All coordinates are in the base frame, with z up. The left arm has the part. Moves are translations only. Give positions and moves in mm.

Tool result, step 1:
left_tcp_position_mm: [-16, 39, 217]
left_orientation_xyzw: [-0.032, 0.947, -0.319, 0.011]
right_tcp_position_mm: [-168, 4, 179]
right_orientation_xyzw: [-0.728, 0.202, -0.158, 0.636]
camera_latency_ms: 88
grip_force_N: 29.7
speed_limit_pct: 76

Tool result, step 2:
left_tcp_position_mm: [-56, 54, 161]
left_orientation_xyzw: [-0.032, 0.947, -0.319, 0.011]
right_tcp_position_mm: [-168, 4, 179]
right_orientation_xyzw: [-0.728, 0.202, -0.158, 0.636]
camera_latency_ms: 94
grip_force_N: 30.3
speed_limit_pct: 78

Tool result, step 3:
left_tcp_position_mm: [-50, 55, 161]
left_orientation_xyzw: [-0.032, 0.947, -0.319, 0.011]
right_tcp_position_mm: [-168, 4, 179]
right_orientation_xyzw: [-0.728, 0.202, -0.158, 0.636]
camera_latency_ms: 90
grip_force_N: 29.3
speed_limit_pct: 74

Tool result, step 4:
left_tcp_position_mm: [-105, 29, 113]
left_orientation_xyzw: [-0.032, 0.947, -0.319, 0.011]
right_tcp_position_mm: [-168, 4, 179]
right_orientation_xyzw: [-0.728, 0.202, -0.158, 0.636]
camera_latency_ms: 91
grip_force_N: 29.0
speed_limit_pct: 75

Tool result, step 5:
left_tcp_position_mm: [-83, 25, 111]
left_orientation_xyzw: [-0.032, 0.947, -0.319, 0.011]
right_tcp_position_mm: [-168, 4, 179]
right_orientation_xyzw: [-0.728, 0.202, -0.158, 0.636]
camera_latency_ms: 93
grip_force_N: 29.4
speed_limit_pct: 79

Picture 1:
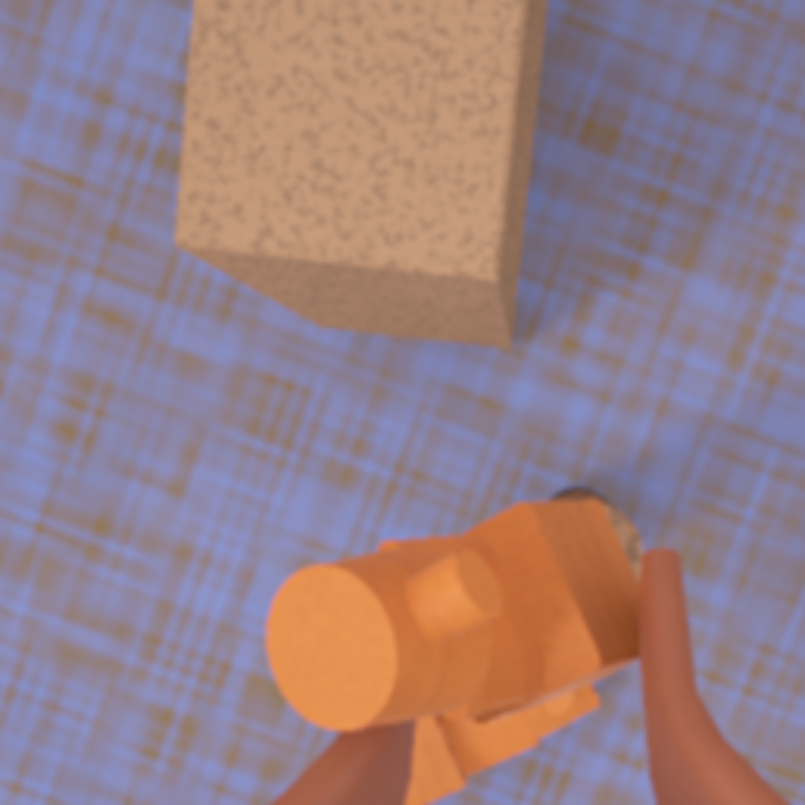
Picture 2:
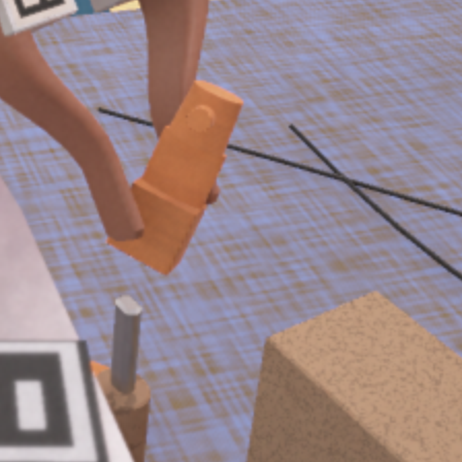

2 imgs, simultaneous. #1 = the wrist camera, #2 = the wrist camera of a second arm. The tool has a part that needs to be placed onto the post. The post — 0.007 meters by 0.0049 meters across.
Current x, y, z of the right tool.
[-168, 4, 179]
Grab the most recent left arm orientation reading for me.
[-0.032, 0.947, -0.319, 0.011]
